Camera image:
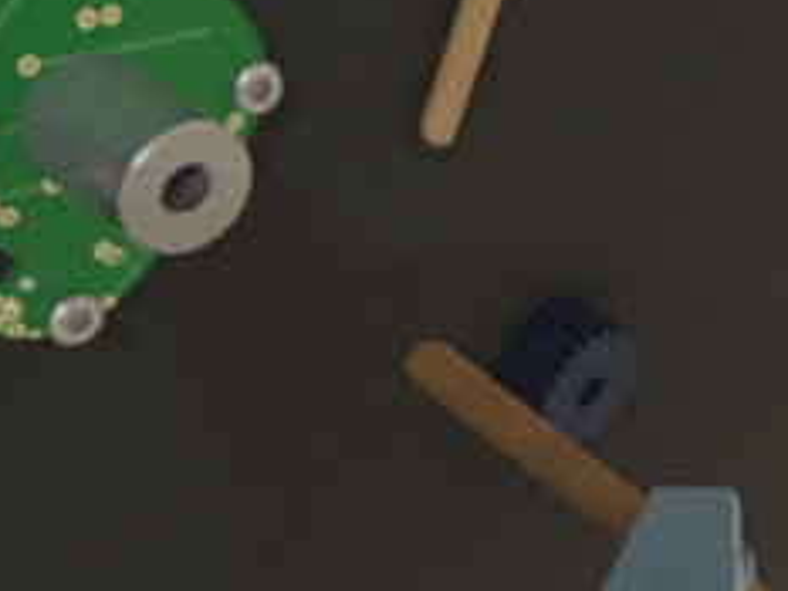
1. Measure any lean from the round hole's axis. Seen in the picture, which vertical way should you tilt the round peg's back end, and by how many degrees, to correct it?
Up, 2.2°
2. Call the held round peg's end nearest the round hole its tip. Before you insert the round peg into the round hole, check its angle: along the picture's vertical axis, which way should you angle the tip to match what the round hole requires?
Down
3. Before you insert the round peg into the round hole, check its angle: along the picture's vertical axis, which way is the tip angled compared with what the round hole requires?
Up
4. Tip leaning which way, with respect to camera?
Toward the camera.
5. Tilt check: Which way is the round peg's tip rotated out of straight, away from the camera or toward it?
The tip is rotated 2.3° toward the camera.
